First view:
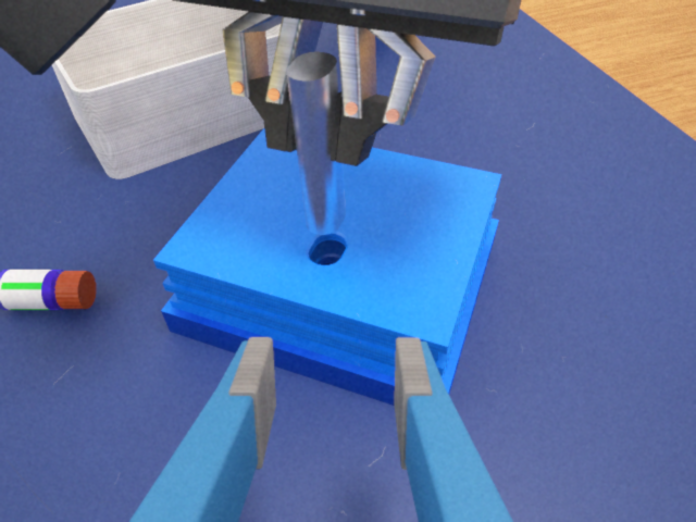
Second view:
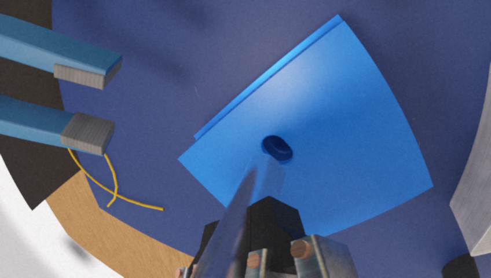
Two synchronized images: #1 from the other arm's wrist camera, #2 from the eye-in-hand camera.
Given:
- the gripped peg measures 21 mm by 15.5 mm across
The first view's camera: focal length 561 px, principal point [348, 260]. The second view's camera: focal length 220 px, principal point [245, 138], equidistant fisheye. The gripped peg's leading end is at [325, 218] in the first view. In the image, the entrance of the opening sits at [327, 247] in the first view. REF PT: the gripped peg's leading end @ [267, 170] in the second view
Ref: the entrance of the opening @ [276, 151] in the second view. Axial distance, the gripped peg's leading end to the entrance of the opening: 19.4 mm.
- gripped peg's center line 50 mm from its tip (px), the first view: [316, 119]
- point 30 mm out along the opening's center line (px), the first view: [324, 198]
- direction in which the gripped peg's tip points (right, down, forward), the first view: [0.04, 0.69, 0.72]
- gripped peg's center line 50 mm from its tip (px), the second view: [237, 250]
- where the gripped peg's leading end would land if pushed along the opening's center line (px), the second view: [274, 150]
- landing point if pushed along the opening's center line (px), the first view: [327, 249]

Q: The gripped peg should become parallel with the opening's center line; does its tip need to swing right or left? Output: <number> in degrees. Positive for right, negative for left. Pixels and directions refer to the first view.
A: -1

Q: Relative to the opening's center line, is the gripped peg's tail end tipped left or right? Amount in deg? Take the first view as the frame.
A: left, 1°

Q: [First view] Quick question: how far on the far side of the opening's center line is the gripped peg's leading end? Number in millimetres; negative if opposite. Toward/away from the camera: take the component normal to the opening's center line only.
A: -1.2

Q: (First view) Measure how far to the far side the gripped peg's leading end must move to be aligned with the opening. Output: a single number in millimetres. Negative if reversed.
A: 1.2

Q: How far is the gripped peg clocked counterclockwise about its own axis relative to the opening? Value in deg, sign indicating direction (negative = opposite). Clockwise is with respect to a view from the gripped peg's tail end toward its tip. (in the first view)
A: 1

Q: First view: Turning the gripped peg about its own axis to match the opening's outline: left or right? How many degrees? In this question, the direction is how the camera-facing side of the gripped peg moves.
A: left, 1°

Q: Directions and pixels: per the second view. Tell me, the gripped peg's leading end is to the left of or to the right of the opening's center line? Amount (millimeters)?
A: left, 1.2 mm

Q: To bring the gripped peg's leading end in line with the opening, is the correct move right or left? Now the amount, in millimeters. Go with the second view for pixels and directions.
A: right, 1.2 mm

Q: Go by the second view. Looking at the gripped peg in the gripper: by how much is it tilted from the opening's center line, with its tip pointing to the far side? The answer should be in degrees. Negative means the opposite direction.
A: 1
